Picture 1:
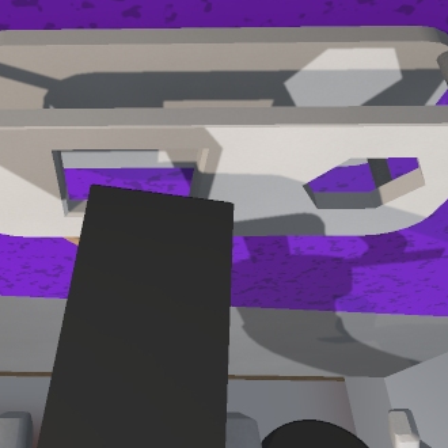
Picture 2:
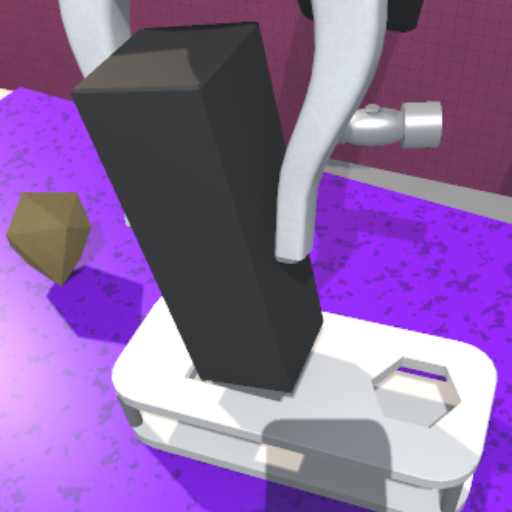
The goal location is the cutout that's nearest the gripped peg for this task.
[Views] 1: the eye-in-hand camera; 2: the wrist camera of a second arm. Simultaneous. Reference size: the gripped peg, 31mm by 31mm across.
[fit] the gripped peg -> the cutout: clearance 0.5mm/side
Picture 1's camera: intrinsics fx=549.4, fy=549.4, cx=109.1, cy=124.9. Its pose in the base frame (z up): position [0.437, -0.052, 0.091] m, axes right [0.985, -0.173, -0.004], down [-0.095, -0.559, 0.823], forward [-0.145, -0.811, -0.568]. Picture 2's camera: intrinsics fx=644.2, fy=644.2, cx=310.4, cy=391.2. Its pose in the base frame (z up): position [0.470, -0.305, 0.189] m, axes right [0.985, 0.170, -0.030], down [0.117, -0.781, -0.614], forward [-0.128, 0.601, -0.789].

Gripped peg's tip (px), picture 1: (157, 222)
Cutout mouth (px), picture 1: (129, 186)
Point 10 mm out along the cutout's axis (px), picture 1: (129, 225)
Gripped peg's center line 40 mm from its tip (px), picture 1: (135, 405)
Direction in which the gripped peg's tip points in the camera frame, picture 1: [0.16, -0.81, 0.56]
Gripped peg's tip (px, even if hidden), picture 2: (263, 351)
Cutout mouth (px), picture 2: (251, 351)
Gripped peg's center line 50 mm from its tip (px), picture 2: (220, 218)
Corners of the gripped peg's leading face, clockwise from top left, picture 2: (239, 314), (321, 323), (290, 392), (203, 379)
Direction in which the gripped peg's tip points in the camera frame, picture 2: [0.17, 0.65, 0.74]
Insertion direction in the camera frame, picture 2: [0.03, 0.61, 0.79]
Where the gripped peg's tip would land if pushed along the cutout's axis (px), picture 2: (265, 365)
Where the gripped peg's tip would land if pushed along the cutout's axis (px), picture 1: (156, 195)
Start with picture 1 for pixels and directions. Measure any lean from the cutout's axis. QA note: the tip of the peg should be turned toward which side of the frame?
Left
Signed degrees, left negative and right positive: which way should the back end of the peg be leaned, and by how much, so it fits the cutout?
+9°
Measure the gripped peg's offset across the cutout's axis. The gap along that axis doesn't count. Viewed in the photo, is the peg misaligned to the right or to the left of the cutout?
Right
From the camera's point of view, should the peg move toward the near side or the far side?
Toward the near side.
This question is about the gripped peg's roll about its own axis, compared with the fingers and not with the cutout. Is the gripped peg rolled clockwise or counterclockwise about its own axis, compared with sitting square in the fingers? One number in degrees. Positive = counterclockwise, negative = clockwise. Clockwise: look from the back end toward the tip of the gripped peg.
0
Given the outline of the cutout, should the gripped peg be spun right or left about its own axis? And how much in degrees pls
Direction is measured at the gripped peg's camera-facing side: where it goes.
0 deg
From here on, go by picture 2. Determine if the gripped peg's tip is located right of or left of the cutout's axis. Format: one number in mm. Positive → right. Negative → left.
4
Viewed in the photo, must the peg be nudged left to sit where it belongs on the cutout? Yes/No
Yes
